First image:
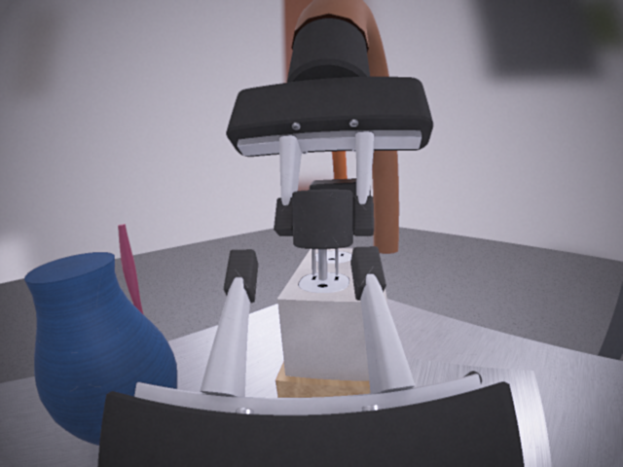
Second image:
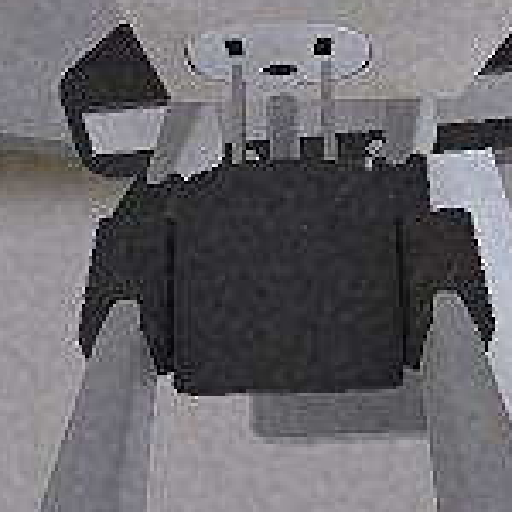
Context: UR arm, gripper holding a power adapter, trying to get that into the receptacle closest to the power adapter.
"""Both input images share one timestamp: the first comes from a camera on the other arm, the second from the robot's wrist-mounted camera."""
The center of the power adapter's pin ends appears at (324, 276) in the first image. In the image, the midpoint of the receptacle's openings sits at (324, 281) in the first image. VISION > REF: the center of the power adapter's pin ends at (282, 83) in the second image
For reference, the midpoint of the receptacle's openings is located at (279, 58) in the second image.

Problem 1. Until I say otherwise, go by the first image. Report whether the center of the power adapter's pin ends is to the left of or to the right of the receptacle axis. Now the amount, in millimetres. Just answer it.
0.1 mm right

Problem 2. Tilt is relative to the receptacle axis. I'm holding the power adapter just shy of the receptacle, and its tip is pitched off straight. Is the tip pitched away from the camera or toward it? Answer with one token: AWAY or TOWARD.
TOWARD

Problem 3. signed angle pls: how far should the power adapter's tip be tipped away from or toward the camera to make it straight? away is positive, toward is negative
+6.6°

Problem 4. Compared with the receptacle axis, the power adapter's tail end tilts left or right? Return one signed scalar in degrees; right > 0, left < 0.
0.9
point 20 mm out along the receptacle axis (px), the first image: (323, 246)
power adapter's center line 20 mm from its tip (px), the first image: (323, 239)
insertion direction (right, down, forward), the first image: [0.04, 0.98, 0.20]
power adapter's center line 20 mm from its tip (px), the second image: (285, 211)
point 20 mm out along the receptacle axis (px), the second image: (282, 189)
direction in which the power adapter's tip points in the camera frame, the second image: [-0.03, -0.96, 0.29]
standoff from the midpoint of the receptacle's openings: 3.4 mm
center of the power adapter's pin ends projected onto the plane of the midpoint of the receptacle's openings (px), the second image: (282, 61)
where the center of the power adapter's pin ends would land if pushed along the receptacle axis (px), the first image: (324, 282)
